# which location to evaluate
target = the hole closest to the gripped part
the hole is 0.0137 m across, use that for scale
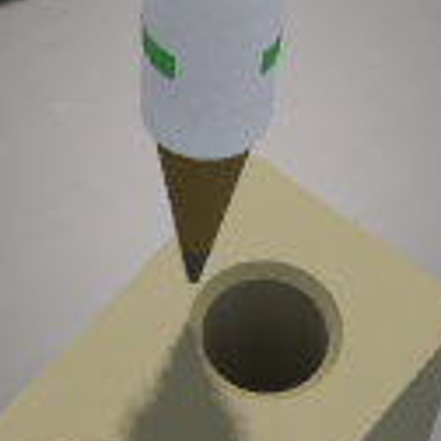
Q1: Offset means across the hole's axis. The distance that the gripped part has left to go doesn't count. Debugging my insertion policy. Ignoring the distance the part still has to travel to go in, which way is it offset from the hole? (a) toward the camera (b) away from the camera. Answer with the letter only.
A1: b

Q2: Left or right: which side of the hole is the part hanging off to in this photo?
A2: left

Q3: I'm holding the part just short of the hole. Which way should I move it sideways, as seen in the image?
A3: Right.

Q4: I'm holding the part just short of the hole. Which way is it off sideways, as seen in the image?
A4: Left.

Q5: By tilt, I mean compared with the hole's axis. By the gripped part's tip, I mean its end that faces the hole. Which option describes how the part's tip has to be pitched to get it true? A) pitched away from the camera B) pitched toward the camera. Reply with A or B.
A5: A
